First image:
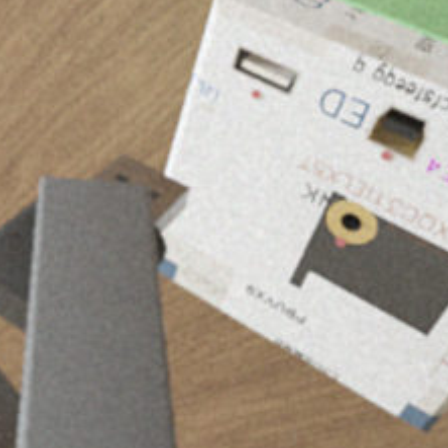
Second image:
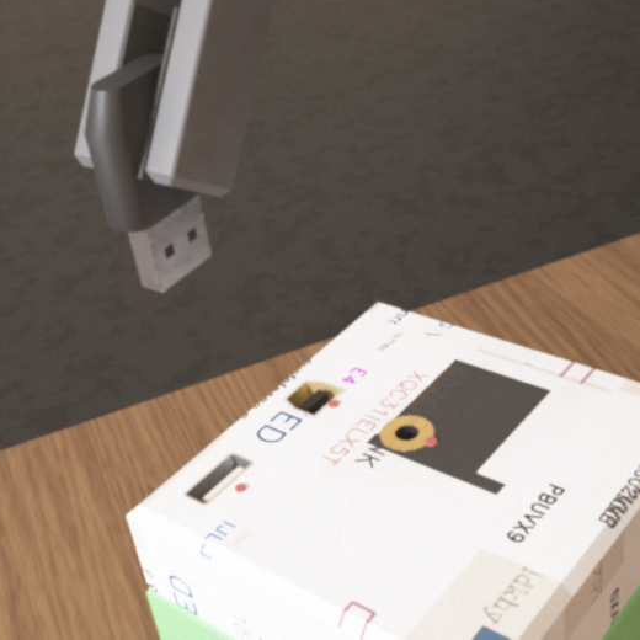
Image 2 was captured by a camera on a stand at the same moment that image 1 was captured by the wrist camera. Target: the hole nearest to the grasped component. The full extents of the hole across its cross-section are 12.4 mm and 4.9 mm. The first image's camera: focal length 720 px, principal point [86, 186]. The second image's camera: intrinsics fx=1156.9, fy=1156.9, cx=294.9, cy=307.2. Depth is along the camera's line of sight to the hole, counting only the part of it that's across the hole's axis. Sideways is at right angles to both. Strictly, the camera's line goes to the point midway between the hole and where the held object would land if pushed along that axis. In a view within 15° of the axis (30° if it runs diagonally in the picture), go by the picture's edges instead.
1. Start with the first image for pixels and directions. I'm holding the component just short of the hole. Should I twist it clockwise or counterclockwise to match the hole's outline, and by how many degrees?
Clockwise, 3 degrees.

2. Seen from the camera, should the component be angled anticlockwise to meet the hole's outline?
No

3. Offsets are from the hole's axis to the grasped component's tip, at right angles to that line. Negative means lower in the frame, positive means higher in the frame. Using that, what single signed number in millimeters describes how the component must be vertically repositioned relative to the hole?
+1.5 mm

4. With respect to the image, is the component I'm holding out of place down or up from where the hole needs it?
down
